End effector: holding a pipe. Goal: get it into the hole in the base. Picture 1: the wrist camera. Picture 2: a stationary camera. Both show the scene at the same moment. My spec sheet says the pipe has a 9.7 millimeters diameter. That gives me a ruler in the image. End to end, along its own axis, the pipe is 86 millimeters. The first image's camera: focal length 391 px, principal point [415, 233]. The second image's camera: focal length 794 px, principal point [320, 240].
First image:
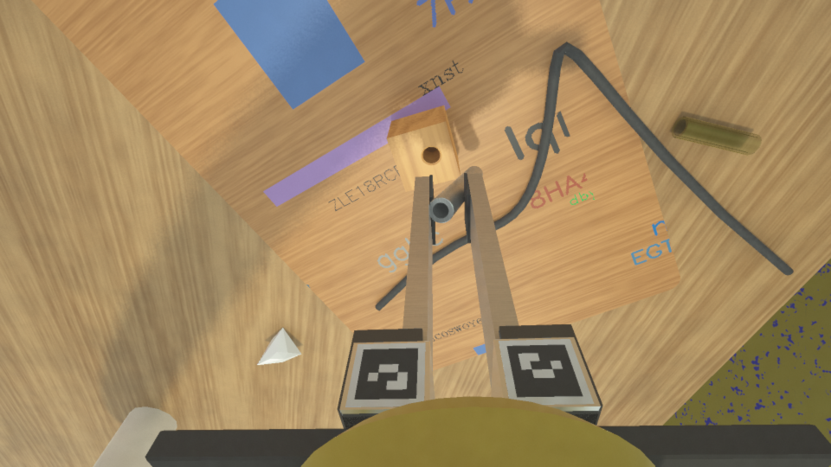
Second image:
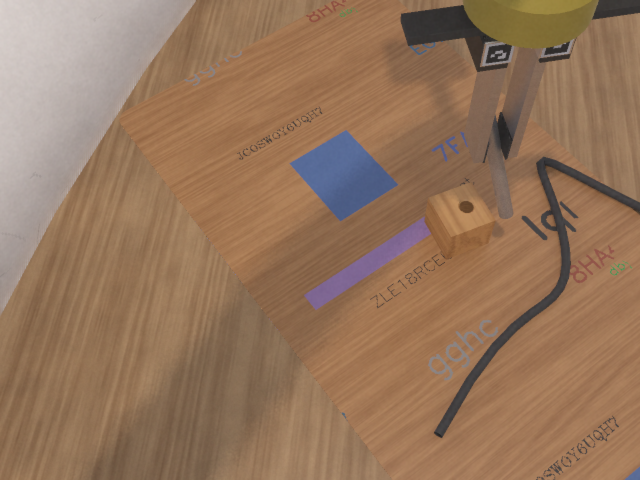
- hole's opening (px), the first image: [431, 155]
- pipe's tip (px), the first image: [474, 174]
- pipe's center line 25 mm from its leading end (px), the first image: [467, 181]
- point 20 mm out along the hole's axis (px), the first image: [431, 171]
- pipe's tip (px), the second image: [506, 213]
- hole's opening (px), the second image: [466, 206]
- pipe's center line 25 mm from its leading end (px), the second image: [500, 186]
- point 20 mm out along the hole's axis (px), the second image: [470, 189]
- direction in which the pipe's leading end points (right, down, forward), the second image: [0.29, 0.69, 0.67]
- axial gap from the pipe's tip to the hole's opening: 1.9 mm
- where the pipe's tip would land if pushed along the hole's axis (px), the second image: [505, 215]
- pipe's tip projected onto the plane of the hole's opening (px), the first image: [474, 172]
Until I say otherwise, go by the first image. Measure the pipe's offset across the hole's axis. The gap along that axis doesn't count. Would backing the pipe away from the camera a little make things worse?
Yes
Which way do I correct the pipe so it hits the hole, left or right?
left
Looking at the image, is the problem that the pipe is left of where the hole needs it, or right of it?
It's right of it.
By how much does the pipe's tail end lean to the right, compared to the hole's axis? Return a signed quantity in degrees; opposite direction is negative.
-12
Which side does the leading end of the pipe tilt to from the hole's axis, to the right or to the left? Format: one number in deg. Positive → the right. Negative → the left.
12
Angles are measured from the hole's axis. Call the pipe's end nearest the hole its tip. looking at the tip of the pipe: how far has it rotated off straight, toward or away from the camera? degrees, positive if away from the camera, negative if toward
+18°
